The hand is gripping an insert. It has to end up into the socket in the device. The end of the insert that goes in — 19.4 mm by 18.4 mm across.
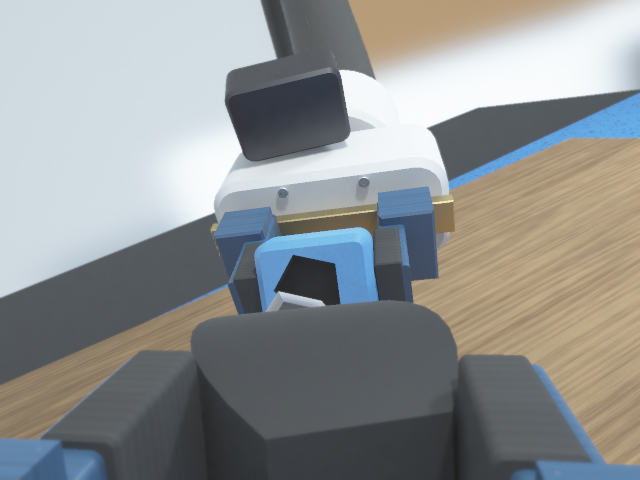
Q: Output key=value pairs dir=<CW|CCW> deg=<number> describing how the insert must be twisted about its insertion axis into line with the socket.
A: dir=CCW deg=4.8

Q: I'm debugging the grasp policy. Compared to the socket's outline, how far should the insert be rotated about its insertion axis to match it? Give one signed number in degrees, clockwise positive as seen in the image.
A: -4.8°

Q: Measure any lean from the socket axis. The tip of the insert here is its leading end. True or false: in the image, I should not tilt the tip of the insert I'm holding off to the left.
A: True

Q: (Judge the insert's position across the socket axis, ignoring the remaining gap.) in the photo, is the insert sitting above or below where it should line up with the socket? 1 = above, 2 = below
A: 2

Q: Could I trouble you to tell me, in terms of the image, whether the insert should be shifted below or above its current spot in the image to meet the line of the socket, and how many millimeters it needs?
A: Above, 2.7 mm

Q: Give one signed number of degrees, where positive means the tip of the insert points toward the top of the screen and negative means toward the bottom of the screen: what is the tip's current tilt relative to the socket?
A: -3.2
